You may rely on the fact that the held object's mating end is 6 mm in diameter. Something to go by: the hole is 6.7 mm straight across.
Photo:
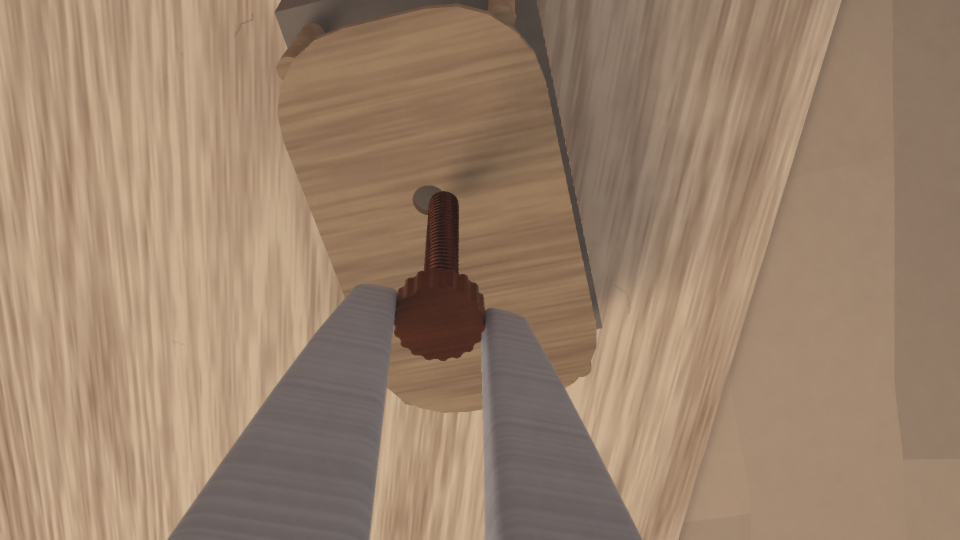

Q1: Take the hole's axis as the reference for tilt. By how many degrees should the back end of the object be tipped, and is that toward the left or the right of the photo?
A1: 3°, toward the left.
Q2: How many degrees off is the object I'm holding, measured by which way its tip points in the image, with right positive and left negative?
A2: -3°
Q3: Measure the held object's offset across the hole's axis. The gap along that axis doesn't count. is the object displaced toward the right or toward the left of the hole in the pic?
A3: toward the right
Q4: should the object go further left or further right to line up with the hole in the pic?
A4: further left
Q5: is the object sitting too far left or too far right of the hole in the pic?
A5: too far right
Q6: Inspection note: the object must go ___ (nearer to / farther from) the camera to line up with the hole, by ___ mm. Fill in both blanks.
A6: Farther from, 1.8 mm
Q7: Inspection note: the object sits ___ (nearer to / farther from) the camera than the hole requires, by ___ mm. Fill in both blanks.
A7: Nearer to, 1.8 mm
